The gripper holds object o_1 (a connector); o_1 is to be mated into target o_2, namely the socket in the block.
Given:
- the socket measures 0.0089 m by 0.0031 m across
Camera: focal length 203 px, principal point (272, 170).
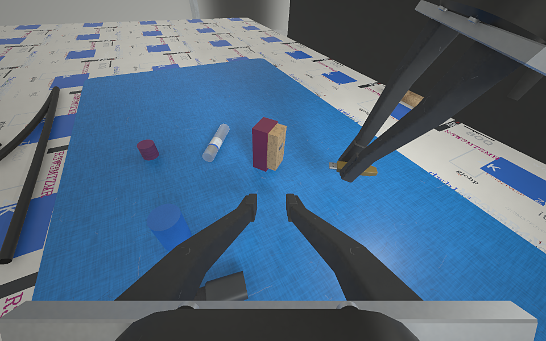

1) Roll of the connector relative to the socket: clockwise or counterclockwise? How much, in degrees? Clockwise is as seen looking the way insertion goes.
Can't tell exactly from this view: probably between 41° clockwise and 11° counterclockwise. I'd look again from closer, or from another side.
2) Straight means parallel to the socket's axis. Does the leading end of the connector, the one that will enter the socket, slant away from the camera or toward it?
toward
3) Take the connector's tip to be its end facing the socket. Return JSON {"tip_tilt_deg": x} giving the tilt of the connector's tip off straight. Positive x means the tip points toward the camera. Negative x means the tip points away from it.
{"tip_tilt_deg": 12}
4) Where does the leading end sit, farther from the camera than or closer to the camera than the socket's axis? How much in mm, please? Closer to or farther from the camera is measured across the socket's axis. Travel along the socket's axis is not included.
Hard to tell from this view: probably between 9.0 mm closer and 6.0 mm farther. I'd look again from closer, or from another side.
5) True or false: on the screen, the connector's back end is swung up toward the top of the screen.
True
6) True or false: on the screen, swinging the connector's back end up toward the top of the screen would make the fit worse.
True
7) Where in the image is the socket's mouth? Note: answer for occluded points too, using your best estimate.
(280, 146)
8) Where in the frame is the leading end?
(329, 165)
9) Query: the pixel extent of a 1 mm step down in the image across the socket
1.0
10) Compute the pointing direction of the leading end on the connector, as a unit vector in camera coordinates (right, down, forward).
[-0.99, -0.13, 0.10]
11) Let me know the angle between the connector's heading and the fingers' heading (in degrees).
73°
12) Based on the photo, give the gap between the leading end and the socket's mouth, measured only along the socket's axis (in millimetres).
49.2 mm
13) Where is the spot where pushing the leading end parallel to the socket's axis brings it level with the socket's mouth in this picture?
(280, 149)
